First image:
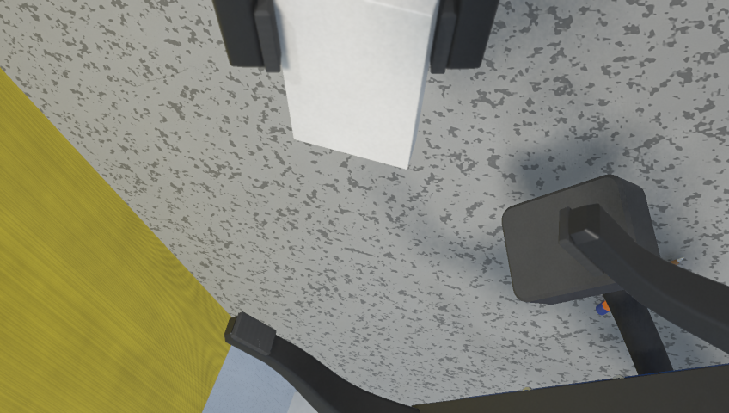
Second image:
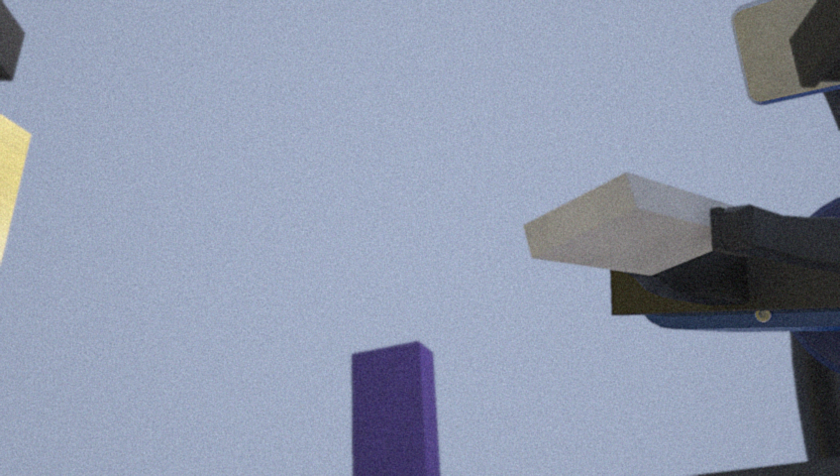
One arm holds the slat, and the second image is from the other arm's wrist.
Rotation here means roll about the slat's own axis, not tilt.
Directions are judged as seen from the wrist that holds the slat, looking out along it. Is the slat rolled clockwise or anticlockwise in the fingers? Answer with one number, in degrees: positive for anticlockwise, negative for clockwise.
-16.6
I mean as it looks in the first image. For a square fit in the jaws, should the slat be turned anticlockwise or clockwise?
anticlockwise
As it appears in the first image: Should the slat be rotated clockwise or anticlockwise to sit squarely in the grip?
anticlockwise
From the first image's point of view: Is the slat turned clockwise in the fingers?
yes
